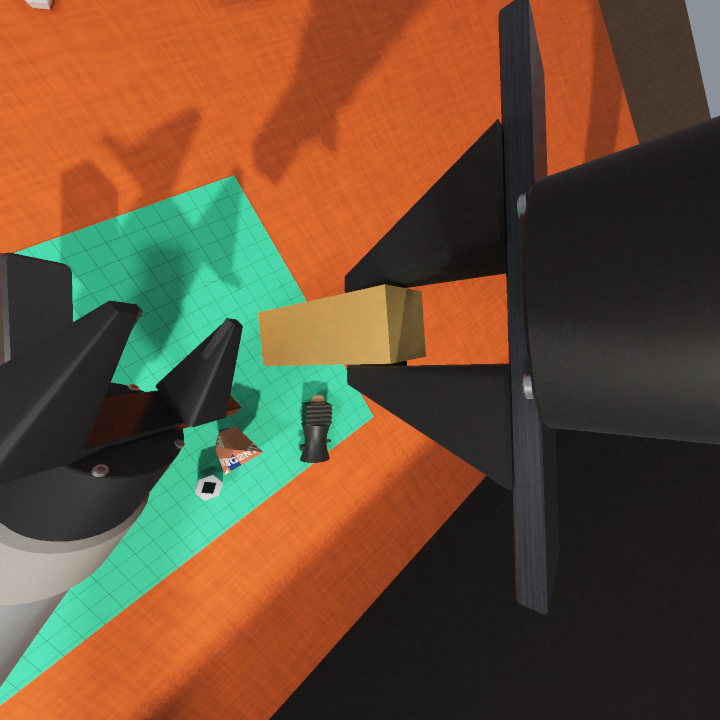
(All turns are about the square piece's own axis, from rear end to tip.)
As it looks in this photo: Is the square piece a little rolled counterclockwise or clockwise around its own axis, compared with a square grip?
Counterclockwise

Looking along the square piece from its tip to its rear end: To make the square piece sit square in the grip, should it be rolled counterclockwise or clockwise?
Counterclockwise

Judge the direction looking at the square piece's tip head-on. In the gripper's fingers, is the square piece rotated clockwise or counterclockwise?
Clockwise
